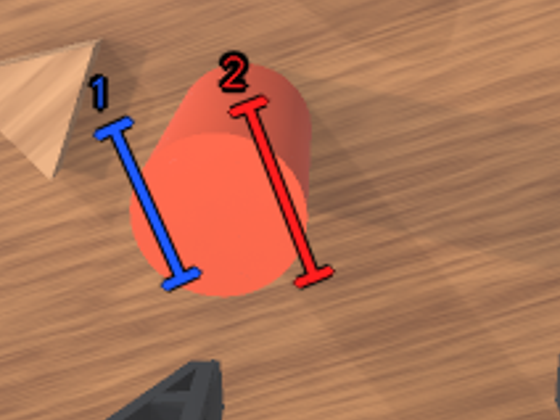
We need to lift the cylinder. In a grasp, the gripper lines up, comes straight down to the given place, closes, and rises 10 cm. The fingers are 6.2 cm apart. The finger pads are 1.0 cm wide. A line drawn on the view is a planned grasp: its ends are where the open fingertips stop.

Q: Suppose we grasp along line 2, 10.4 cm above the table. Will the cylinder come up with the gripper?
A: No
